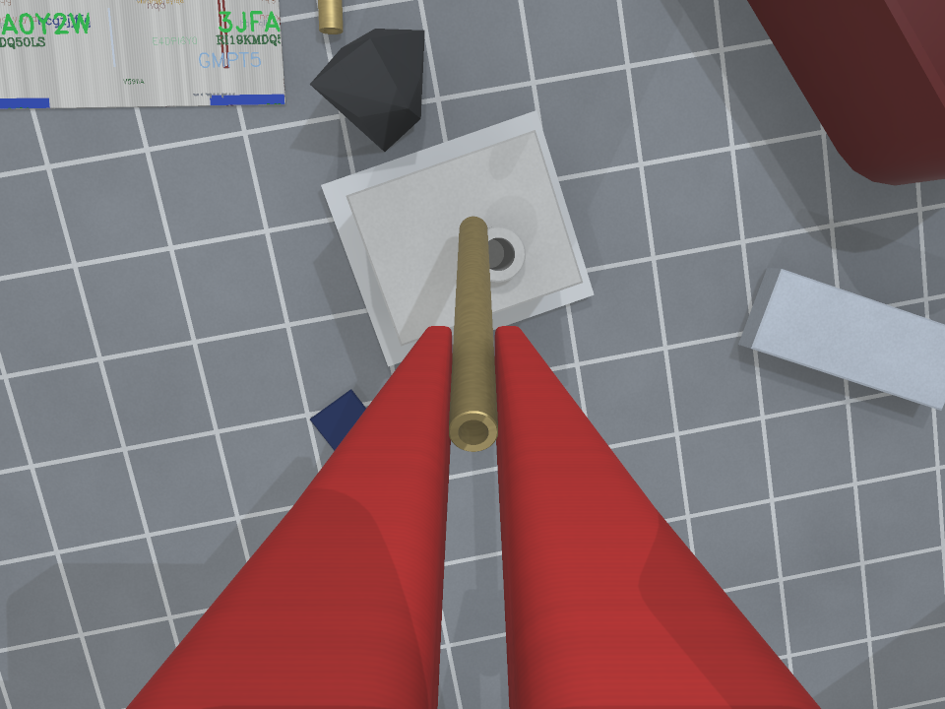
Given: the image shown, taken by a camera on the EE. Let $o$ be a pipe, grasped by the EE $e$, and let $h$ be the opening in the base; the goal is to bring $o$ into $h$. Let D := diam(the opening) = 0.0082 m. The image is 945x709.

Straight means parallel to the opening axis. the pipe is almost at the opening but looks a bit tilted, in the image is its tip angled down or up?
its tip is angled up.

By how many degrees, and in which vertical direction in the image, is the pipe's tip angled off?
20.6° up

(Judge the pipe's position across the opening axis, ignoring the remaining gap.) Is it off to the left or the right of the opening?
left

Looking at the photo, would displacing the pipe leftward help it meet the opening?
No

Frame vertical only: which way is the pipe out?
Toward the top

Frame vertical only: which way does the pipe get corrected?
Toward the bottom
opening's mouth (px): [498, 254]
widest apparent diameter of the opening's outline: 33 px
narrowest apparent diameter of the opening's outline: 33 px
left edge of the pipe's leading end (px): [459, 229]
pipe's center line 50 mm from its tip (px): [473, 324]
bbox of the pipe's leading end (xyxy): [459, 216, 487, 243]
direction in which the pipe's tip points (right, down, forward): [0.00, -0.49, 0.87]
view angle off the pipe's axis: 19.2 deg
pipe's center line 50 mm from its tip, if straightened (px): [491, 222]
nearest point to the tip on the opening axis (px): [500, 254]
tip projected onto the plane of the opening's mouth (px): [472, 230]
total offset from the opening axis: 9 mm
